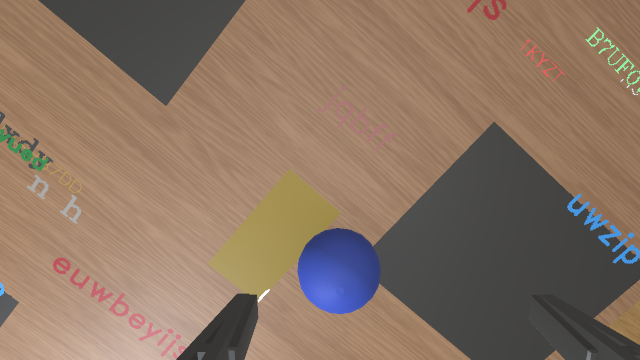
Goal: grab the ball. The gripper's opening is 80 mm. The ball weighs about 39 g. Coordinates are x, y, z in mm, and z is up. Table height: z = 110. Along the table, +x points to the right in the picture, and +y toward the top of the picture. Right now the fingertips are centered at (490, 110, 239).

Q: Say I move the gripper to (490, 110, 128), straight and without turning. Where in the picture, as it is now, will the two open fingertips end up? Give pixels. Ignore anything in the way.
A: (294, 203) and (428, 202)

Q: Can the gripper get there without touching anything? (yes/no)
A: yes

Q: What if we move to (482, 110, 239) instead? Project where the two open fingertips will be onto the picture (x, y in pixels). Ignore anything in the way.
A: (229, 305) and (499, 306)

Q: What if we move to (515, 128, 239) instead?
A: (343, 249) and (629, 249)

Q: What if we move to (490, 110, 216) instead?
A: (270, 271) and (494, 271)

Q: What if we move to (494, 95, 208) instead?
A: (284, 297) and (490, 297)
